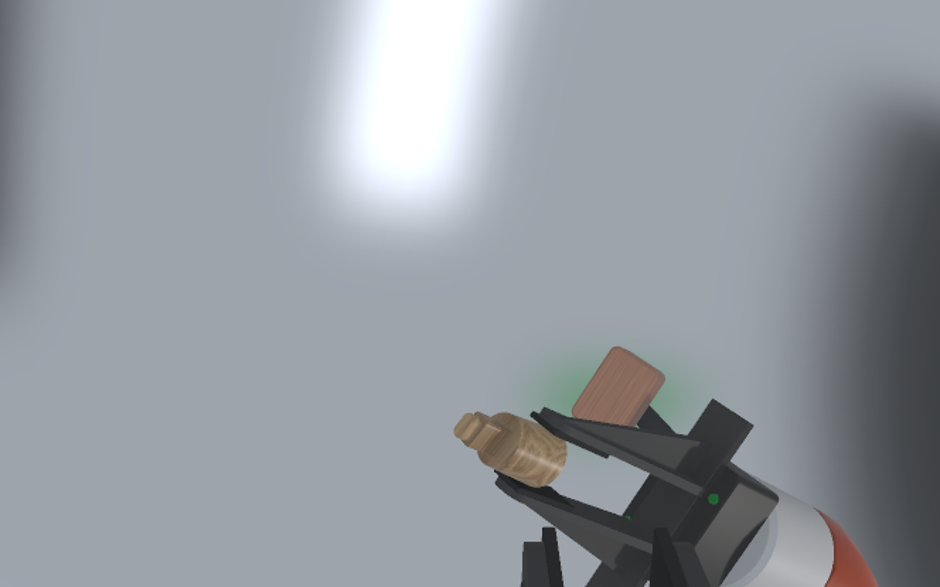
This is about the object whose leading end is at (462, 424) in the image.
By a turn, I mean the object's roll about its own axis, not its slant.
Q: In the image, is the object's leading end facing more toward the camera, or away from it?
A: toward
